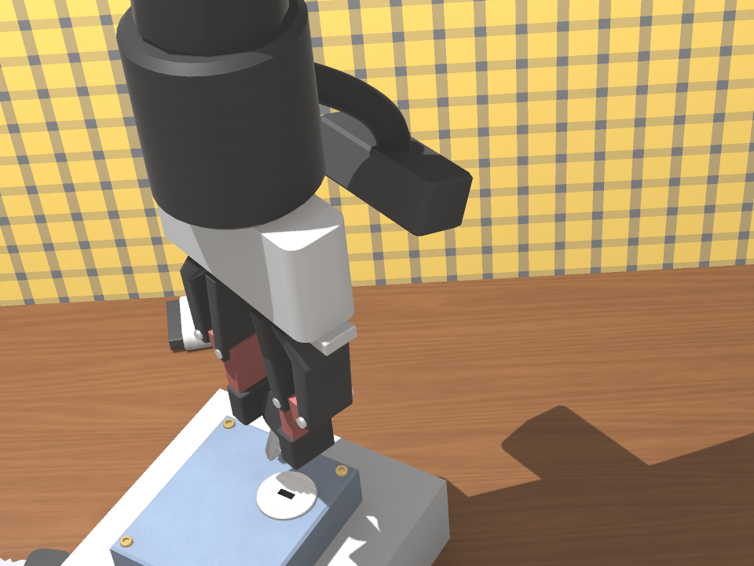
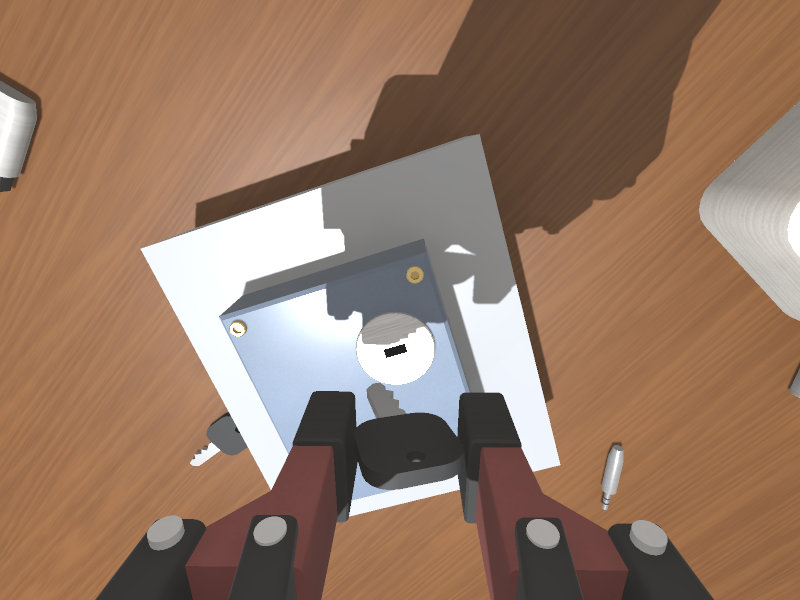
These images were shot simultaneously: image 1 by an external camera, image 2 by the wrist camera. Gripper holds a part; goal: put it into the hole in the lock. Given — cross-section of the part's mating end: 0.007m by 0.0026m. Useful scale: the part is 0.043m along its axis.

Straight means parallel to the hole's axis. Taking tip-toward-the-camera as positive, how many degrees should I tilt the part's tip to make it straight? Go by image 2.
8 degrees
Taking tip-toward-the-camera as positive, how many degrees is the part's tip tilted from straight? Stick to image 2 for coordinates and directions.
-8 degrees
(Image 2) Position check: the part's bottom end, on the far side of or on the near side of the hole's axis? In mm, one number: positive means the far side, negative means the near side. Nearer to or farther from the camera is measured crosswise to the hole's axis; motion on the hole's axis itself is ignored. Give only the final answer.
1.9
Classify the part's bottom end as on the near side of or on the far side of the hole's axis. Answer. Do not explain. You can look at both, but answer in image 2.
Far side
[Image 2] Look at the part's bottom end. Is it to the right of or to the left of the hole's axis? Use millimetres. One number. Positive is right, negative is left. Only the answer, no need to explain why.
-4.8
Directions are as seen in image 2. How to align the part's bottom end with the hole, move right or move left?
Right
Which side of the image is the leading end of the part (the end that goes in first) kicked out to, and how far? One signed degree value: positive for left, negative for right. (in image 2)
16°
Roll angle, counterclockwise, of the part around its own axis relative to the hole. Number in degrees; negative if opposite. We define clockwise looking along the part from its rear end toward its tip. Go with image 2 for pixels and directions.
-18
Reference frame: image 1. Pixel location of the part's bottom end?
(271, 458)
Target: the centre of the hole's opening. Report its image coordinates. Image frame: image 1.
(286, 494)
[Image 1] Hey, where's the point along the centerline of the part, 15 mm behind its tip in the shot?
(276, 439)
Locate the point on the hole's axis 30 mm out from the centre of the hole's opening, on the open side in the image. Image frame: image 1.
(278, 449)
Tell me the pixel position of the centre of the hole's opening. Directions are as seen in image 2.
(395, 350)
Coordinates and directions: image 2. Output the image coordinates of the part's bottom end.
(376, 387)
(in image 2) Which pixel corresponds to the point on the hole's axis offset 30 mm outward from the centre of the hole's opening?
(392, 400)
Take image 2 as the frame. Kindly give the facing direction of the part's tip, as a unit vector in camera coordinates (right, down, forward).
[-0.28, -0.23, 0.93]
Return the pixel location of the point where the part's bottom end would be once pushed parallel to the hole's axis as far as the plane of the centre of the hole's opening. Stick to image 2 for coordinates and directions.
(381, 354)
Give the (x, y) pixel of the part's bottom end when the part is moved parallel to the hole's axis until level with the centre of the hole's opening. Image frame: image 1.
(277, 489)
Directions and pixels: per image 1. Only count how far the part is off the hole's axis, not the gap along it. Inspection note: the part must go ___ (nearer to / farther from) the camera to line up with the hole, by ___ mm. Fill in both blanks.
Nearer to, 3.6 mm
